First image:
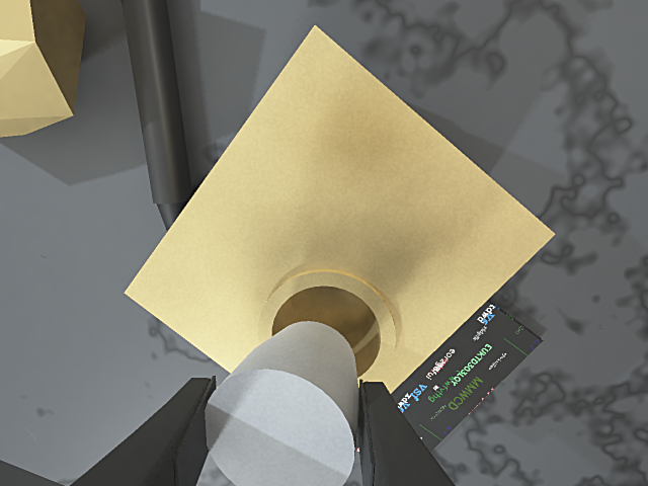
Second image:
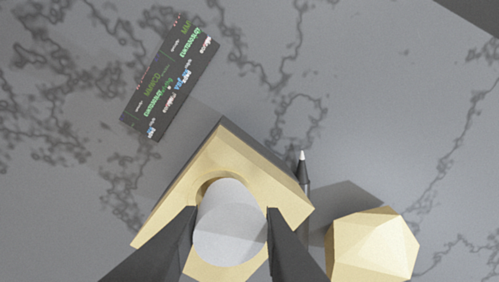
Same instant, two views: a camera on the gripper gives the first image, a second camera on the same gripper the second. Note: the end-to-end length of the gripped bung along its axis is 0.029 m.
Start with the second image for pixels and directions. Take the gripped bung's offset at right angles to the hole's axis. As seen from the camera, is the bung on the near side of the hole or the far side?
near
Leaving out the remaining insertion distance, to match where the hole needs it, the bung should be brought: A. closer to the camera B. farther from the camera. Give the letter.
B
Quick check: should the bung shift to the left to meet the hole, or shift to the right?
It should shift to the left.
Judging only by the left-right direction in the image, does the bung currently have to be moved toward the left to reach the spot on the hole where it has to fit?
Yes
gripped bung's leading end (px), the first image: (312, 361)
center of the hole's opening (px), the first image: (325, 337)
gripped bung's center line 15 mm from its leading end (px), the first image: (296, 395)
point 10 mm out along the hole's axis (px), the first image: (322, 356)
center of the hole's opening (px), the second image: (221, 200)
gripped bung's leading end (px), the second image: (226, 197)
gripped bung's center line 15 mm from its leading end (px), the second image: (228, 214)
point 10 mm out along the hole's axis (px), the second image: (220, 210)
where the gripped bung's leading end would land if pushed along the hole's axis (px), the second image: (226, 192)
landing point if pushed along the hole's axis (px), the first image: (314, 352)
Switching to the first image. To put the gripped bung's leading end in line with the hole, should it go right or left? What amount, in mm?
2.2 mm right
